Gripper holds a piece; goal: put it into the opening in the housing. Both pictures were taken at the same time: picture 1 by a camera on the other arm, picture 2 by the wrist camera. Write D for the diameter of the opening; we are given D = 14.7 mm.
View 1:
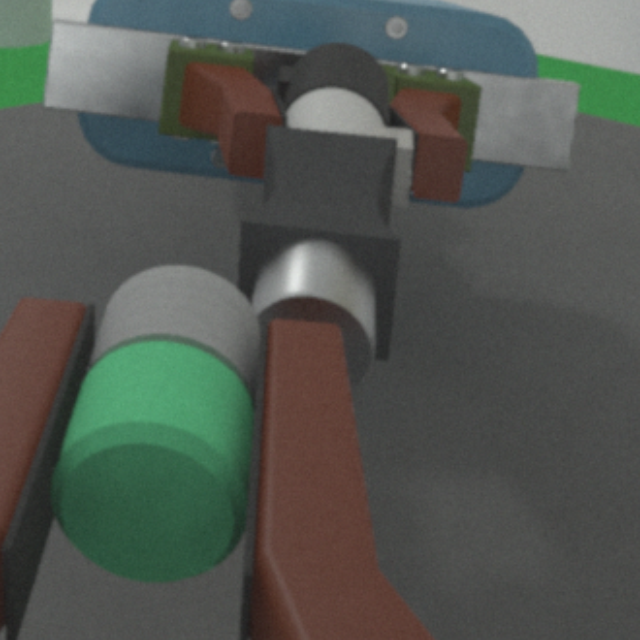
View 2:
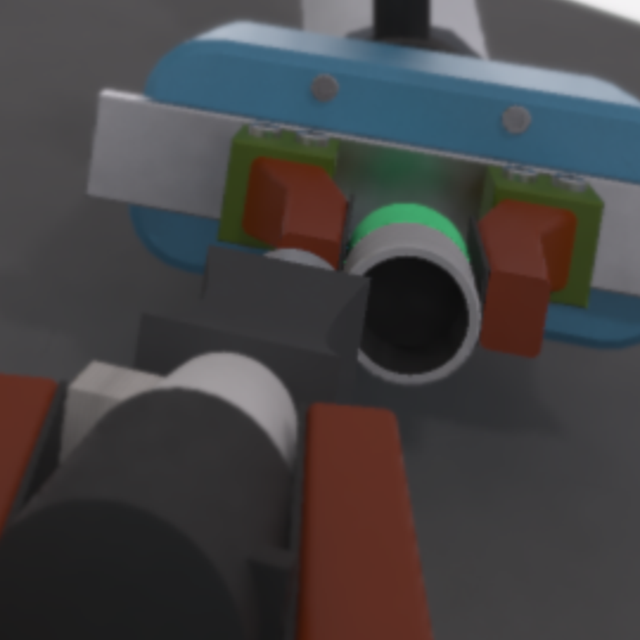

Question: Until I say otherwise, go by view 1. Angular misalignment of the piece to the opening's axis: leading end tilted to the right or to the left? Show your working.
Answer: Leading end at [308, 349]
50 mm back along its center line: [331, 148]
If it were straight, that would be at [308, 144]
The difference has a component of 23.4 px to the right
At about 6.32 px/mm, that's 23.4 / 6.32 = 3.7 mm
Its rear end leans asin(3.7 / 50) = 4° that way, so its leading end points to the left
=> Left

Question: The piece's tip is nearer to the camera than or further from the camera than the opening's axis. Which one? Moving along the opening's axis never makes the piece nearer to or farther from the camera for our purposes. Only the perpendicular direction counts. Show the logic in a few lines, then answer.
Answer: View 1: leading end at [308, 349], opening at [181, 332]
View 2: leading end at [292, 305], opening at [408, 315]
Let g be the gap along the axis, d the offset away from view 1's camera, and s the offset to the right in view 1
s ≈ 14.1 mm
In view 1 it looks 0.9 mm out along the axis: 0.61 g - 0.79 d + 0.08 s = 0.9
In view 2 it looks -1.1 mm out along the axis: 0.29 g + 0.95 d - 0.14 s = -1.1
Solving: g = 0.6 mm, d = 0.7 mm
=> Further

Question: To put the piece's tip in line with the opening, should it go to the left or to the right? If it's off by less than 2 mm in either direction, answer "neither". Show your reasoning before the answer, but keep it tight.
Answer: Leading end at [308, 349], opening at [181, 332]
Gap along the axis ≈ 0.7 mm
Pushed straight in, it lands at [308, 353]
Its miss has a component of 128.5 px to the right
Scale that way ≈ 9.1 px/mm
Offset = 128.5 / 9.1 = 14.1 mm
=> Left
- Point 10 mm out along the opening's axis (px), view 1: [192, 279]
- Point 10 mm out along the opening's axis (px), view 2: [409, 342]
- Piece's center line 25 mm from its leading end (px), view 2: [253, 375]
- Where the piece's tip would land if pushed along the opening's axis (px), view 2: [292, 304]
